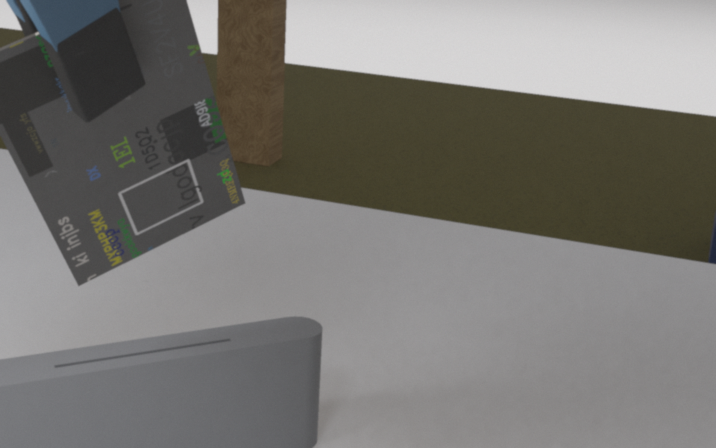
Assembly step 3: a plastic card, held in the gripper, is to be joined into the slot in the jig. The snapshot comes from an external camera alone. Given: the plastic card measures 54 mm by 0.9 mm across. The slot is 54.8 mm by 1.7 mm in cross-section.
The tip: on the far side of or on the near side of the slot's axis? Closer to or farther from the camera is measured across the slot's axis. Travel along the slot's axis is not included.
near side
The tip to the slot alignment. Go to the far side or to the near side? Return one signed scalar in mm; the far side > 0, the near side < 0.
2.4
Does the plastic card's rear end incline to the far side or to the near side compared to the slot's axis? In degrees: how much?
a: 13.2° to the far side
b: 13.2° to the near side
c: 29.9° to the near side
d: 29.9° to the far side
c
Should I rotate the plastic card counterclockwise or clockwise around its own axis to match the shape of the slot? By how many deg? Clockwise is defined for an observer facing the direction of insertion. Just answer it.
3.1° clockwise
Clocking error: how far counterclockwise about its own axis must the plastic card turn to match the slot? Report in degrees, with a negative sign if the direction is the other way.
-3.1
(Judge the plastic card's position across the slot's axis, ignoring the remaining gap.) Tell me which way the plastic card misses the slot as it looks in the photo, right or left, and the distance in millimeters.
Right, 5.5 millimeters
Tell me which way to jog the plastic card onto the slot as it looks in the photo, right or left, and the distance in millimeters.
Left, 5.5 millimeters
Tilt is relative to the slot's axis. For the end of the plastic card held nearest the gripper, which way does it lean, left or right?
left
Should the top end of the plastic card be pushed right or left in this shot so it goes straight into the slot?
Right.
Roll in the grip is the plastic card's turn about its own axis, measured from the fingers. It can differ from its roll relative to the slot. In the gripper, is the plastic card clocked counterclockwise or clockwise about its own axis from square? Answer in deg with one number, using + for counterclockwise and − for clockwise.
-12.9
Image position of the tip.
[163, 243]
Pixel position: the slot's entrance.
[145, 352]
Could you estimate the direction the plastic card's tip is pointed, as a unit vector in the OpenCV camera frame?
[0.11, 0.63, 0.77]
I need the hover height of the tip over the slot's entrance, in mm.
36.5
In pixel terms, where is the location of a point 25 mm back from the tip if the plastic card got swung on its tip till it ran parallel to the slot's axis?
[162, 161]
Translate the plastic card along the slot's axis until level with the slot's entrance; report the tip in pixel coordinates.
[163, 355]
